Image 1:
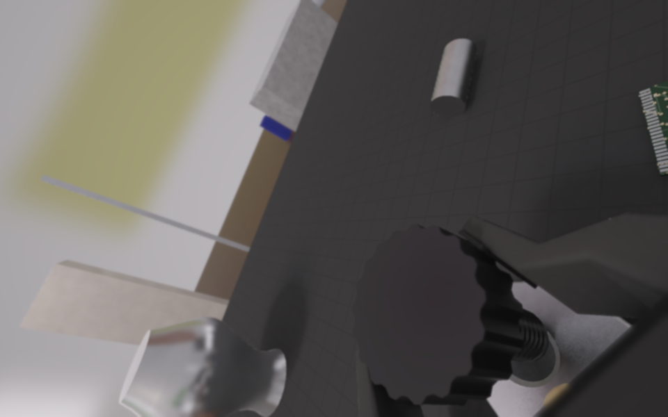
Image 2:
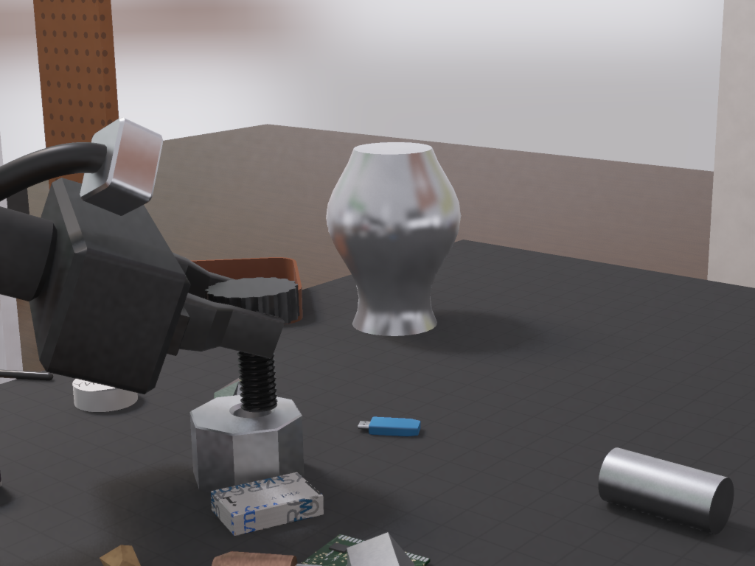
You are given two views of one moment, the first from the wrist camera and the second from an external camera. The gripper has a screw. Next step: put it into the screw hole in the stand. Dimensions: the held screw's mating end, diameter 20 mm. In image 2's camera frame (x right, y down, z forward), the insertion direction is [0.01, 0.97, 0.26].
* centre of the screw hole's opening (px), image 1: (522, 350)
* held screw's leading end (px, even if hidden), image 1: (521, 334)
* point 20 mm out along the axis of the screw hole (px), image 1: (495, 342)
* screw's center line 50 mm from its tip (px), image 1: (438, 312)
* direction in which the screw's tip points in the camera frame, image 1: [0.81, 0.34, 0.47]
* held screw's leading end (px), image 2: (259, 406)
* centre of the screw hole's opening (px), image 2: (252, 409)
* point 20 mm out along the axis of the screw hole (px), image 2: (250, 374)
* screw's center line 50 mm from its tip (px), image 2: (253, 315)
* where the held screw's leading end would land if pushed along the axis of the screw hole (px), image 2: (259, 411)
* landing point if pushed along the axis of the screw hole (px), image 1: (524, 336)
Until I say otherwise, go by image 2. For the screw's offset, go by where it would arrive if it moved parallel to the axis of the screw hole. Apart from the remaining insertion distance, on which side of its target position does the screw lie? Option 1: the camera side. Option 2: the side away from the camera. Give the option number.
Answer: 1
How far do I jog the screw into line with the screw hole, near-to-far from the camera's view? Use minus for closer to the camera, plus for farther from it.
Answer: +4.2 mm
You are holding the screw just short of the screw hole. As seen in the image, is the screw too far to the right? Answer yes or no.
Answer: Yes
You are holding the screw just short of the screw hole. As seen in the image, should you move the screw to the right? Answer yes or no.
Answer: No
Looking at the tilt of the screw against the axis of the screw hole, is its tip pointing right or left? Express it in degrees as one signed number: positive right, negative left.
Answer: 1
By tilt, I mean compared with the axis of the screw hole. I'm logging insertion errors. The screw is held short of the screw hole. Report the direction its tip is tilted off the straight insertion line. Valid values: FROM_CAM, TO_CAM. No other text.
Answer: TO_CAM
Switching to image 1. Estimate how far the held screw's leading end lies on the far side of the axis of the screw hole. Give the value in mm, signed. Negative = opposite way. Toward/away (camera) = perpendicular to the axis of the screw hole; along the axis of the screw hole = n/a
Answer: 0.2
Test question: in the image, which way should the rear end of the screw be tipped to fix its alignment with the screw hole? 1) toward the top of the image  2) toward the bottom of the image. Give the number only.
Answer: 1
